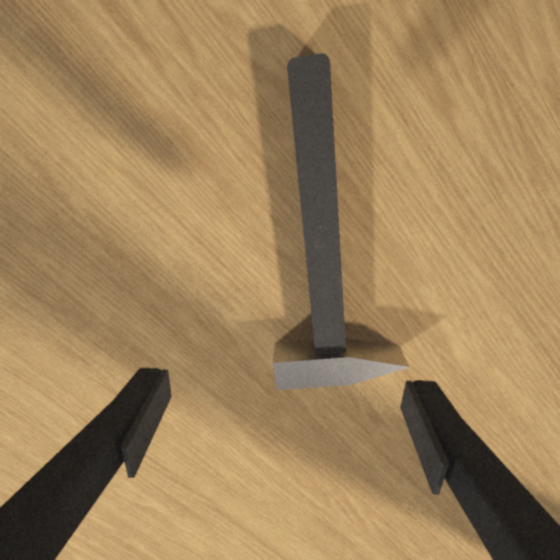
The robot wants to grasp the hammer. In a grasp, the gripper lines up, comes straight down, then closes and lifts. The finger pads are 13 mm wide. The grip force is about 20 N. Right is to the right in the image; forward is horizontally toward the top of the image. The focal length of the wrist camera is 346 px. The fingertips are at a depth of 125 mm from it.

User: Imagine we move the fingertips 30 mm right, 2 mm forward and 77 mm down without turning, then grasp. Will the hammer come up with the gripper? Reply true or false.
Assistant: true

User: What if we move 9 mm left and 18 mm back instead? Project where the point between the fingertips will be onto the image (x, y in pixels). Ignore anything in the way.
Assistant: (261, 425)

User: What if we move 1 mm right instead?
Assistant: (287, 388)

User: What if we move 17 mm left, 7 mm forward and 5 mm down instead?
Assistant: (241, 362)

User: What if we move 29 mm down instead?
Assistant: (287, 342)

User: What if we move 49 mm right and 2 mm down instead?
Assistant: (421, 387)

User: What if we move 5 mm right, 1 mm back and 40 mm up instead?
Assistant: (300, 500)
